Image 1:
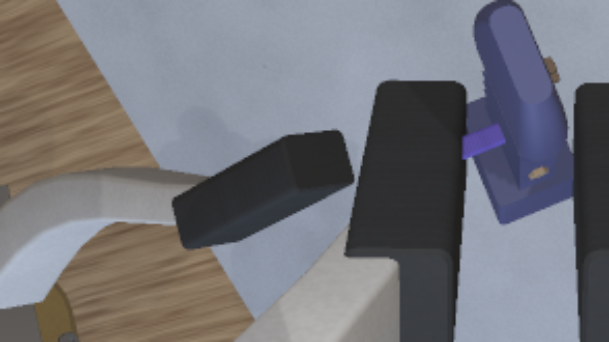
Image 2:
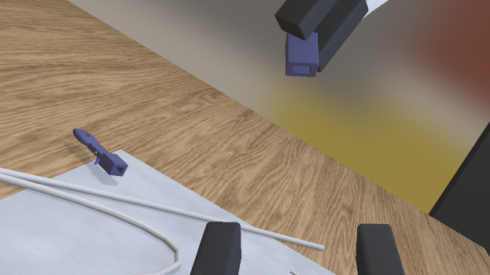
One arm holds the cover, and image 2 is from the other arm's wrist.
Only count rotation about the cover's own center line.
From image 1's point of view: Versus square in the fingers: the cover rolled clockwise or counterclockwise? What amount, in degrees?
counterclockwise, 23°
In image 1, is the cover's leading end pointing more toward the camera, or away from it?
away
